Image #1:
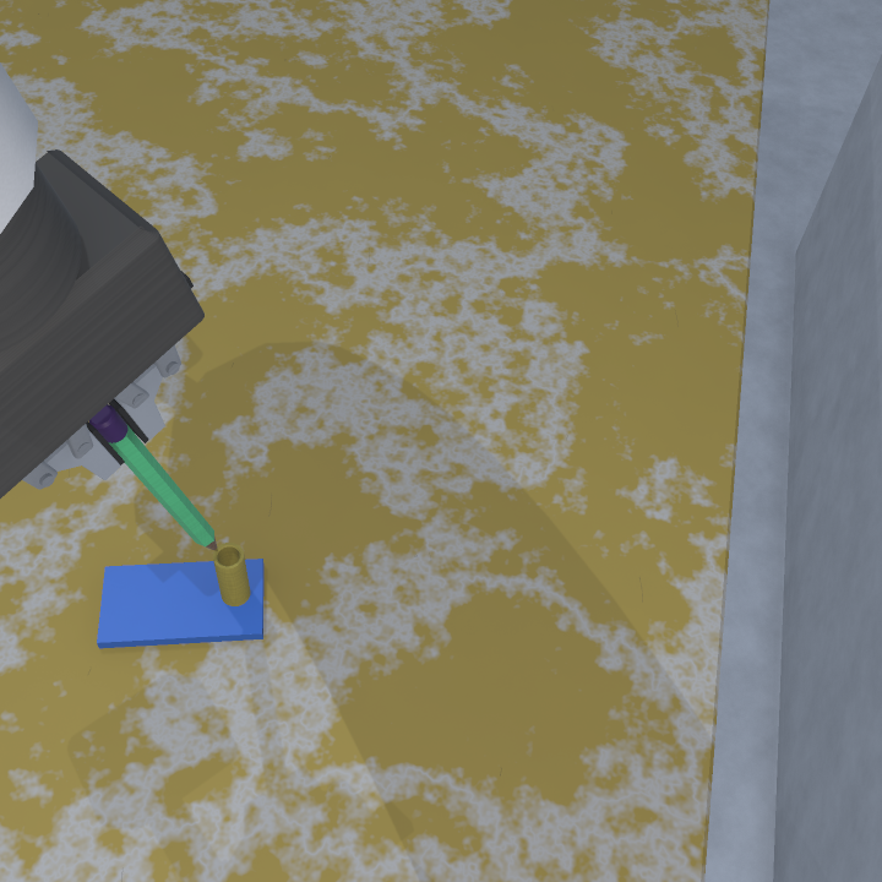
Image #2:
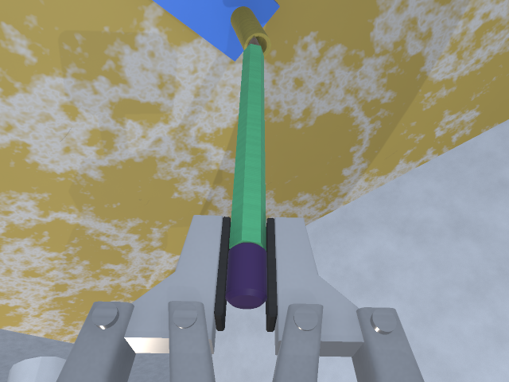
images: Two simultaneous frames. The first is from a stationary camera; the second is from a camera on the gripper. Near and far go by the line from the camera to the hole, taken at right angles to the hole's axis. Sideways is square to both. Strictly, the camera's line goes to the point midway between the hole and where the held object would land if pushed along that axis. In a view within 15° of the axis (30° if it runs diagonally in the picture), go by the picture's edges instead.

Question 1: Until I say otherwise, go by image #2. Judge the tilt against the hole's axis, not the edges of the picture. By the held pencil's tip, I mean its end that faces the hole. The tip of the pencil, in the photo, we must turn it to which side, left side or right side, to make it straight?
left
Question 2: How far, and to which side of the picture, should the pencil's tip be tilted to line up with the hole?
13° to the left
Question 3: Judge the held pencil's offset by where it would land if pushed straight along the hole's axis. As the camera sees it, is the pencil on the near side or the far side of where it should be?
the near side
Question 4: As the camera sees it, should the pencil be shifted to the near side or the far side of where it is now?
the far side
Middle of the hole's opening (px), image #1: (228, 555)
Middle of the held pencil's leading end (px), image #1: (216, 550)
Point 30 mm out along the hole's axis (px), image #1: (221, 517)
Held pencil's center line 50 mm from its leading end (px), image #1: (179, 506)
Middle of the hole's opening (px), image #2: (257, 46)
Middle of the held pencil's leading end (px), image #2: (254, 36)
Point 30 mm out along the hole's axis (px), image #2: (275, 78)
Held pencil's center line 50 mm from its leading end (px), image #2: (252, 96)
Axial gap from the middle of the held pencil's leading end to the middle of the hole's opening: 0.3 mm
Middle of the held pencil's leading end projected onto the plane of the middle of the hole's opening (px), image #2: (254, 36)
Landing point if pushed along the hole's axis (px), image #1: (217, 550)
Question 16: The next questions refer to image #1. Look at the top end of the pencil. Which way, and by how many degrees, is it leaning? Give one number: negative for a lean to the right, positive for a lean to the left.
+12°
